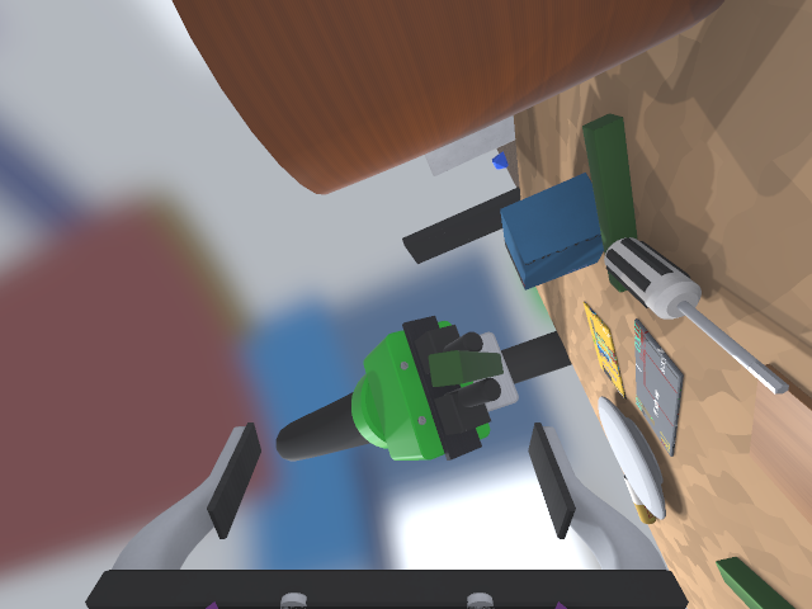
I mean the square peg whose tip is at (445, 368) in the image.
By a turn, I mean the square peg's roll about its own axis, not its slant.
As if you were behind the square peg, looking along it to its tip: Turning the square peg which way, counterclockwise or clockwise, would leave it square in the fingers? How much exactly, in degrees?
12° clockwise
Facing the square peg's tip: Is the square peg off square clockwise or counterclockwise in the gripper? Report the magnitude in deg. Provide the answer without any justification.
12° clockwise
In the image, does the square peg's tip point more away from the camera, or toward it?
Toward
